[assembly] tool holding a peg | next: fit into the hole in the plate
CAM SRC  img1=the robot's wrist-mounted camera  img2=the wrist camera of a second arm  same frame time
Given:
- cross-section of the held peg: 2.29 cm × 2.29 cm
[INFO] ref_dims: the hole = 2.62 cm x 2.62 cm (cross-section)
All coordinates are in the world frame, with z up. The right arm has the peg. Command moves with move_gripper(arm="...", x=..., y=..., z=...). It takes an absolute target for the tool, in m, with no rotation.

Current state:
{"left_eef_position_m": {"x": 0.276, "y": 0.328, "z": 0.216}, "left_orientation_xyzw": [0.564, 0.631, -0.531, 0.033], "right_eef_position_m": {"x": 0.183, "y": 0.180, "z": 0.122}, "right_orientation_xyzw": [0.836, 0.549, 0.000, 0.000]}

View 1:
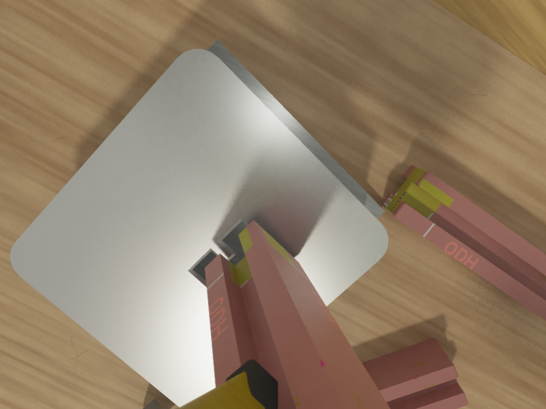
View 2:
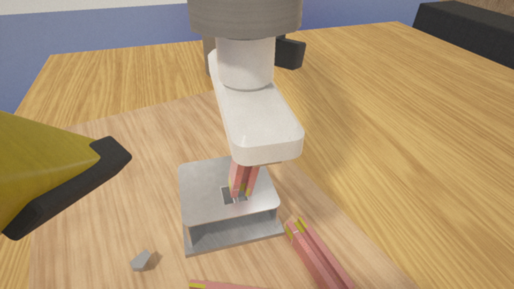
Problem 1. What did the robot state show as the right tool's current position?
{"x": 0.183, "y": 0.180, "z": 0.122}
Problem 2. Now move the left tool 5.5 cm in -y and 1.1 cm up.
move_gripper(arm="left", x=0.276, y=0.273, z=0.227)
